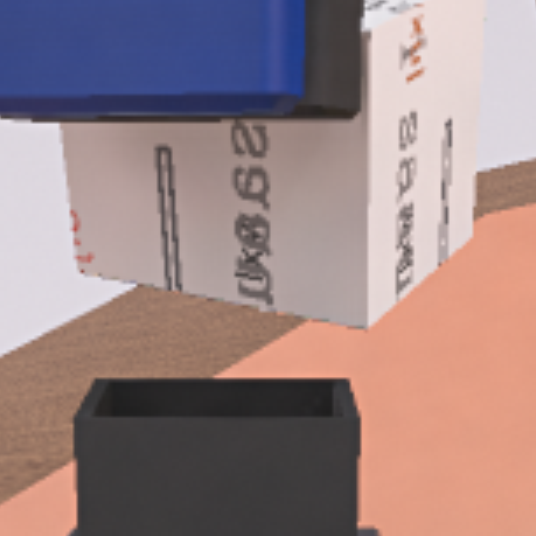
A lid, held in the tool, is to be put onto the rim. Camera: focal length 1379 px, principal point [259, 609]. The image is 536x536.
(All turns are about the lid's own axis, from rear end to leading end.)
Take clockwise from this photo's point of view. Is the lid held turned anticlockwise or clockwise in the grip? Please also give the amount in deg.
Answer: clockwise, 7 degrees
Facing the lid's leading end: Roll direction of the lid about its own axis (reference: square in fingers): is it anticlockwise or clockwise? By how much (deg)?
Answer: anticlockwise, 7 degrees
